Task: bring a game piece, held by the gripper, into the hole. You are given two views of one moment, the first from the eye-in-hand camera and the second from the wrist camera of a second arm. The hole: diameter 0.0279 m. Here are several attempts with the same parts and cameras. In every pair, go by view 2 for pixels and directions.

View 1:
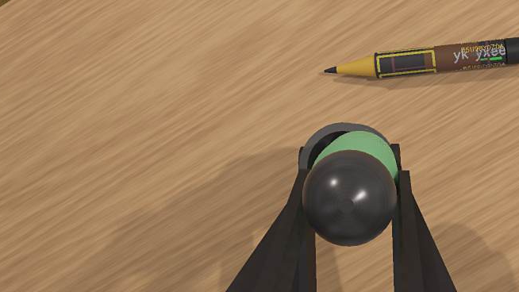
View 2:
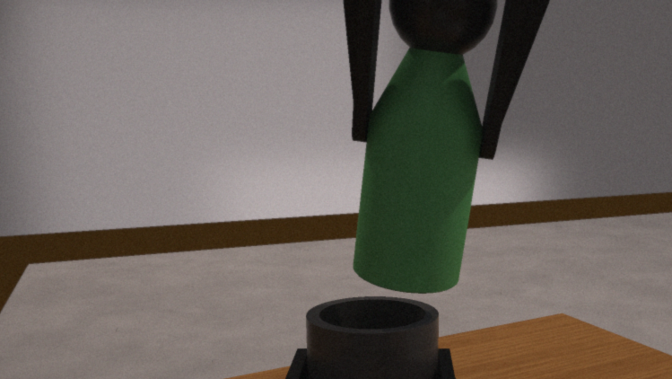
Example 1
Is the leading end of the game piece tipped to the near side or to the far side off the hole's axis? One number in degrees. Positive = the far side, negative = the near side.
7

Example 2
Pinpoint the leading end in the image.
(405, 273)

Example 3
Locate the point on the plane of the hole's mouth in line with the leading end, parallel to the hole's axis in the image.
(405, 314)

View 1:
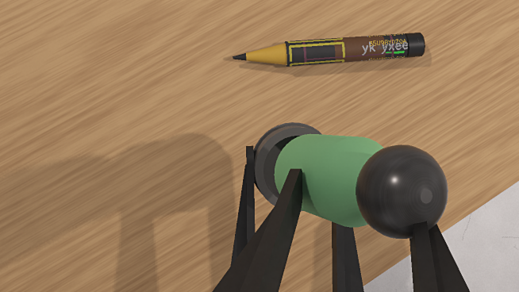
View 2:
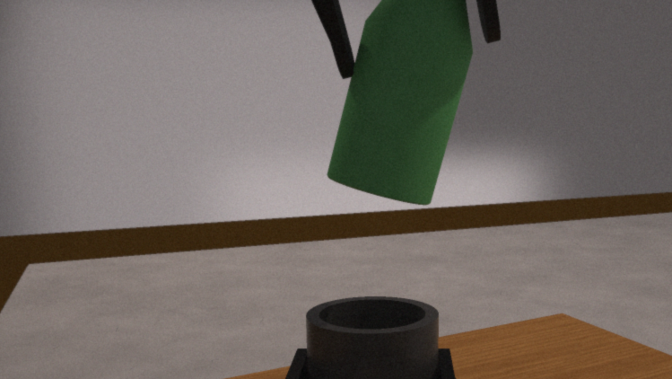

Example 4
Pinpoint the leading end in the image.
(378, 190)

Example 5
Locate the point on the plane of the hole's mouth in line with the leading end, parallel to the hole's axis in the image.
(379, 310)
